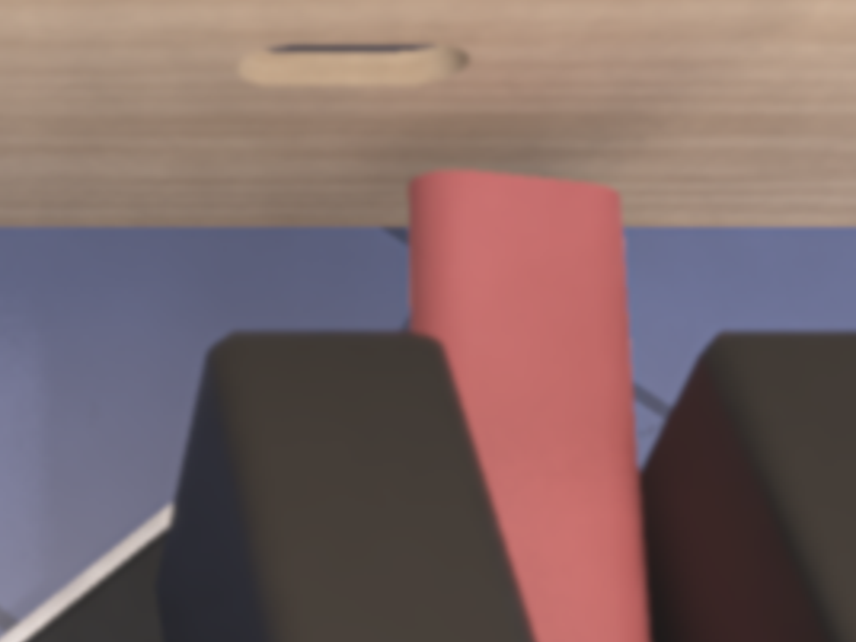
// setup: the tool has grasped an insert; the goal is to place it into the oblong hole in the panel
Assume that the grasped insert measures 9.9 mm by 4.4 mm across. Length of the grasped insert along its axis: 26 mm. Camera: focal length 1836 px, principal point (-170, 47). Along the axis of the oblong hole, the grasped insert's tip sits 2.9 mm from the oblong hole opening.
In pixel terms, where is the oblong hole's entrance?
(352, 65)
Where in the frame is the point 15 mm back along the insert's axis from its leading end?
(525, 507)
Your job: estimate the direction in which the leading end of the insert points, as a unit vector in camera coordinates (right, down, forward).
[0.11, -0.91, 0.40]
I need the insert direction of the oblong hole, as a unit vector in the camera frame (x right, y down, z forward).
[0.00, -0.92, 0.40]
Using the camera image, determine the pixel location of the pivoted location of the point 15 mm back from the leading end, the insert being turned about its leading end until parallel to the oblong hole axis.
(563, 509)
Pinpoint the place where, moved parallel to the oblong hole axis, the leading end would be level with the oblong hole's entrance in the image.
(504, 136)
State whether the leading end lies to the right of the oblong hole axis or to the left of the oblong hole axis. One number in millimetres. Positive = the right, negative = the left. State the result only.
6
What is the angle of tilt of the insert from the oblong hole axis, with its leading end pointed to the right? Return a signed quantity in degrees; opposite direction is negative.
6
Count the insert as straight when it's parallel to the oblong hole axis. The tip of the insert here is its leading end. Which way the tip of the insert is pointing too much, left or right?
It points too much to the right.
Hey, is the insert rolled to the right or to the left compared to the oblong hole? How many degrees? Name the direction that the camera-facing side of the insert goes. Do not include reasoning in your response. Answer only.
0 degrees
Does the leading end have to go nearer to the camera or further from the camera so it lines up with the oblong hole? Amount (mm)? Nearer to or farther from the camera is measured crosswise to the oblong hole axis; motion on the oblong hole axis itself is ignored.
Nearer, 12 mm
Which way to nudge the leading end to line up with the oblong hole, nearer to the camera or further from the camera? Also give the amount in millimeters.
Nearer, 12 mm
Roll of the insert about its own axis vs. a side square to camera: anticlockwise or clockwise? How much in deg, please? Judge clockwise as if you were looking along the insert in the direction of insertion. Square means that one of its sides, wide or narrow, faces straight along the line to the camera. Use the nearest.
Clockwise, 19 degrees
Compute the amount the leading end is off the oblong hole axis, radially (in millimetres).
13 mm
